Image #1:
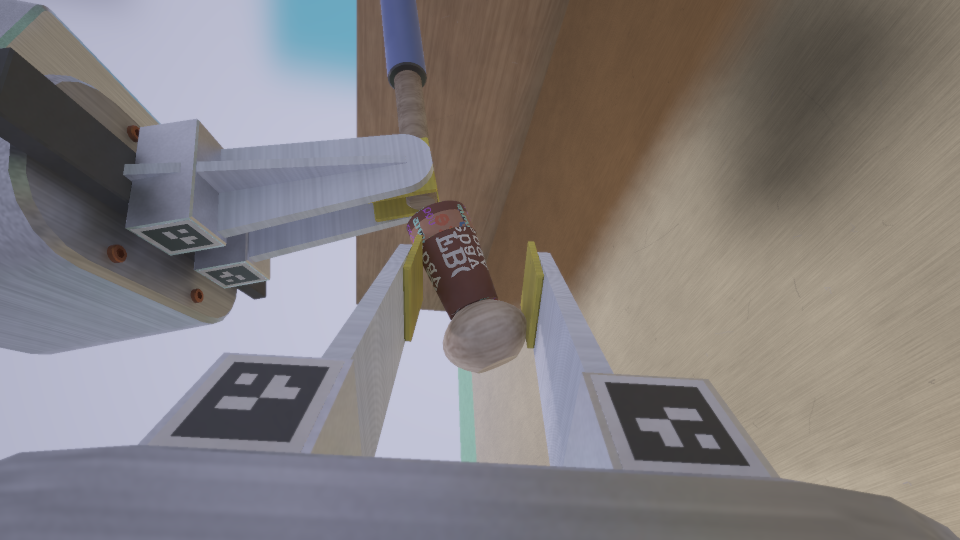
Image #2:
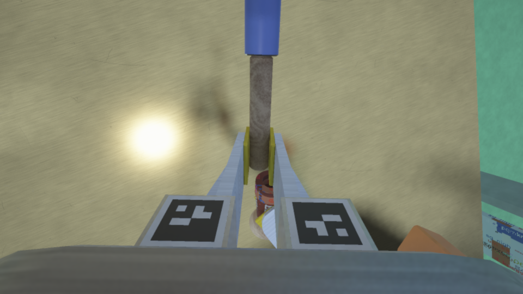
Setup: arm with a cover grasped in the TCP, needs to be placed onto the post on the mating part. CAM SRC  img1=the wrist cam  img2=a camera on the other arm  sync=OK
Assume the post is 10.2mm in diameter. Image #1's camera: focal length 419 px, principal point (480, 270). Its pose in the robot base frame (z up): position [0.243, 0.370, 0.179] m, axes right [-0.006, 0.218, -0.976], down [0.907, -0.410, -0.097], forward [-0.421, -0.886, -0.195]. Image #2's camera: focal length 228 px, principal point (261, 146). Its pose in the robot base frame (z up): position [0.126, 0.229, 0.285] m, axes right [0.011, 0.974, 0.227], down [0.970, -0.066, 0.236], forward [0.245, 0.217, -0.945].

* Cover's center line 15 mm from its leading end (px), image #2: (269, 198)
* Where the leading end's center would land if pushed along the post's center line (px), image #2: (272, 163)
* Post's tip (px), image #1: (422, 203)
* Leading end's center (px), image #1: (436, 218)
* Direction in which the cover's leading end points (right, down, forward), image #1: [-0.38, -0.86, 0.33]
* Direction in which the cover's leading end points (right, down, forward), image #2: [0.06, -0.80, -0.60]
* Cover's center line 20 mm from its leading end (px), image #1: (460, 276)

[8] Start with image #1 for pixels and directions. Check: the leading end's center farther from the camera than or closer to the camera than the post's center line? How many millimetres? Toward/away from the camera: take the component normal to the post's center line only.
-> 8 mm closer

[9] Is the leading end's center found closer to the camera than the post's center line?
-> Yes

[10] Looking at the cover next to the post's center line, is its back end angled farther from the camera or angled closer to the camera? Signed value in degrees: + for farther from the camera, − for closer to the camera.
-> 1
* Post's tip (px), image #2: (258, 167)
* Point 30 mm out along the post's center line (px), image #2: (257, 212)
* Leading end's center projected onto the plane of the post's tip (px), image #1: (432, 188)
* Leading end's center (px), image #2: (271, 180)
